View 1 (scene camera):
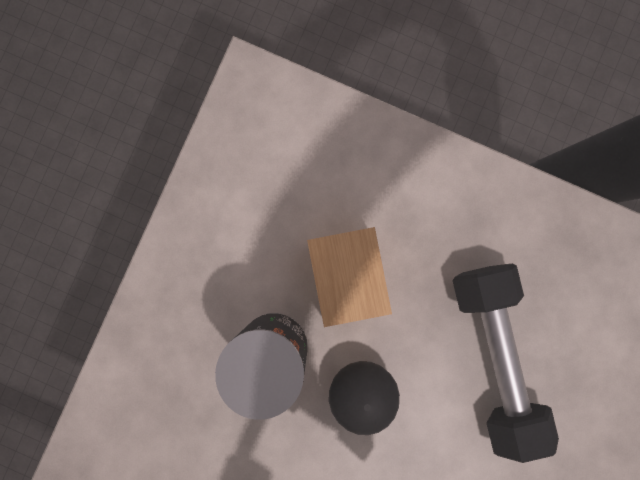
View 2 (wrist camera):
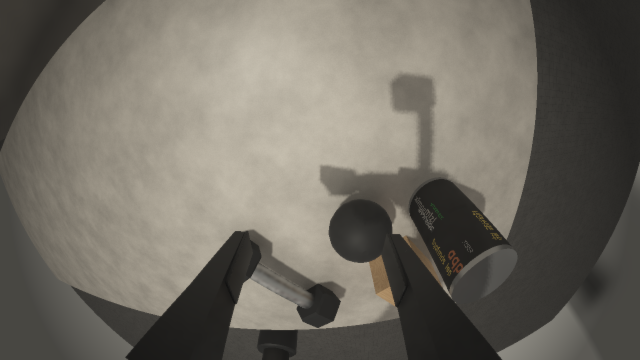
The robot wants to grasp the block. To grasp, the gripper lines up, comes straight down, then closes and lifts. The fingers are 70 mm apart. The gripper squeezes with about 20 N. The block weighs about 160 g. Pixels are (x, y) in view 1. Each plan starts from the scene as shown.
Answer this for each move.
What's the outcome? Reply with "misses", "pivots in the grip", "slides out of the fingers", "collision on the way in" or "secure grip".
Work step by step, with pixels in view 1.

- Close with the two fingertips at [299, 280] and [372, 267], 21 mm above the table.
Way in: a finger hits the block at [377, 277].
Answer: collision on the way in

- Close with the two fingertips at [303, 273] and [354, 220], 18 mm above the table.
Way in: clear.
The fingers overlap it by 39 mm from their tips.
They meet a corner or a slope.
That's too steep for friction to hold.
Answer: slides out of the fingers

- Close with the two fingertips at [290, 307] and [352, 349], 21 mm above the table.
Way in: a finger hits the can at [272, 332].
Answer: collision on the way in
